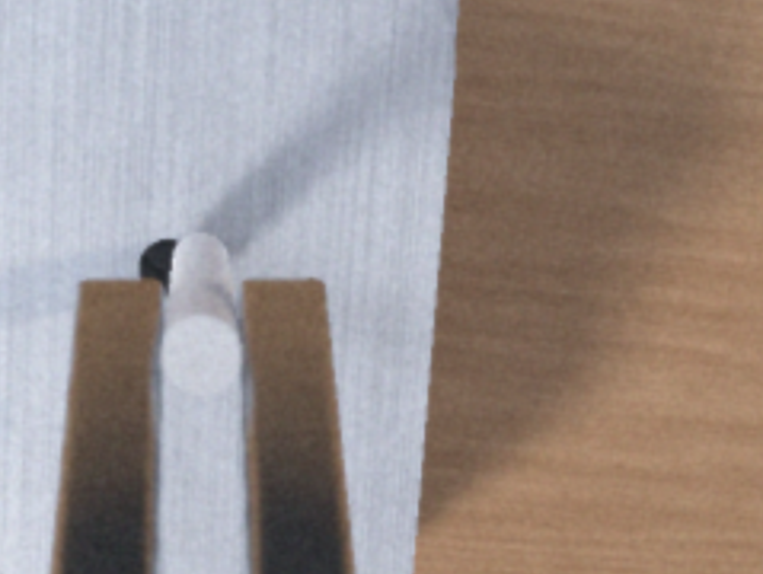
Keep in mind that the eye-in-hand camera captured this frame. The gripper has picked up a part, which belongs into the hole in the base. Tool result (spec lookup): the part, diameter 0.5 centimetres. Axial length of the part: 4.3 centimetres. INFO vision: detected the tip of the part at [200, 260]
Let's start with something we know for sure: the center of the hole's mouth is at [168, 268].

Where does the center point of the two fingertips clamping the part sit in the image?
[201, 358]
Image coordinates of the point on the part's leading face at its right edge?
[228, 260]
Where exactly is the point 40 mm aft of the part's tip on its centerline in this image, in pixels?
[201, 345]
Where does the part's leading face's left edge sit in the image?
[173, 260]
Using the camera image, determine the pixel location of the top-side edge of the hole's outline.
[168, 238]
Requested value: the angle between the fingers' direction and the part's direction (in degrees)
31°
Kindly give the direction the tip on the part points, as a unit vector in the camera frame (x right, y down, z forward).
[-0.01, -0.19, 0.98]
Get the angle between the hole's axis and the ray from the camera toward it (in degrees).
8°
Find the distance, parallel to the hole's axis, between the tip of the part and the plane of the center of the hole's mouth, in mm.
Unclear when looking along the axis: about 0 to 7 mm. A side view would settle it.
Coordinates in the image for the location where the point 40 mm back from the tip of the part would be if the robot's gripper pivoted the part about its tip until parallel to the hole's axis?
[201, 345]
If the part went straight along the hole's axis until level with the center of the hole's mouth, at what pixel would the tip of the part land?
[200, 256]
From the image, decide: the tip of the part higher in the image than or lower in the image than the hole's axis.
Higher
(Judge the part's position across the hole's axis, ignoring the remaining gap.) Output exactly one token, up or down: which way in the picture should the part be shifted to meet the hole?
down
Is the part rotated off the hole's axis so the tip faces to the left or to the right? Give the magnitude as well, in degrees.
0°
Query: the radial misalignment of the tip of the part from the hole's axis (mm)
3 mm
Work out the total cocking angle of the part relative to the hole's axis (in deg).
0°
